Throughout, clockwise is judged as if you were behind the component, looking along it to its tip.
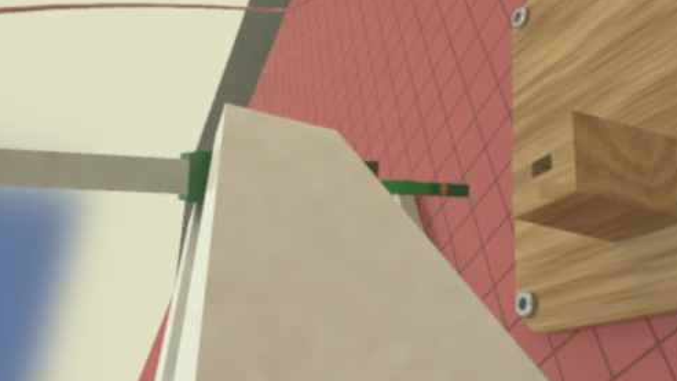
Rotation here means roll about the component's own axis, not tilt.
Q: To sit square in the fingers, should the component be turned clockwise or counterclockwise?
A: clockwise

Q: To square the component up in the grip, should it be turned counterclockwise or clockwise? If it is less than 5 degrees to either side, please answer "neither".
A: clockwise
